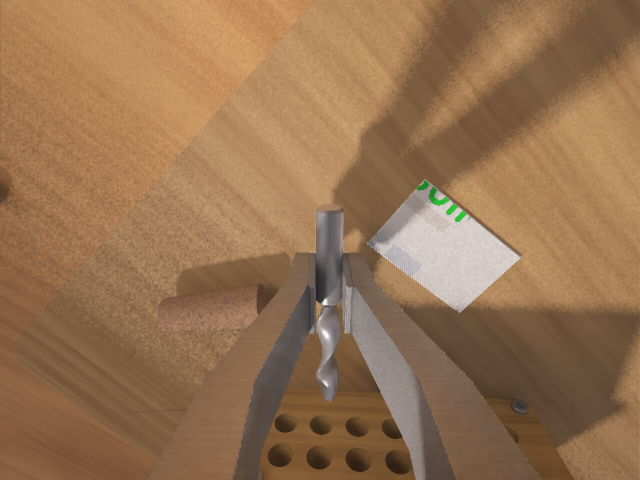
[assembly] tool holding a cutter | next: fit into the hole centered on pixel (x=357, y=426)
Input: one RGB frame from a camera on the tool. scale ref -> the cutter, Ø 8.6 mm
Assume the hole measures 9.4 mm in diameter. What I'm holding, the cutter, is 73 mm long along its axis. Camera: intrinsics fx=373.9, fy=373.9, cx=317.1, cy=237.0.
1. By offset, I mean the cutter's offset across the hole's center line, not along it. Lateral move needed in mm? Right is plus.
12.1 mm
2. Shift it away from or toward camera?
Away
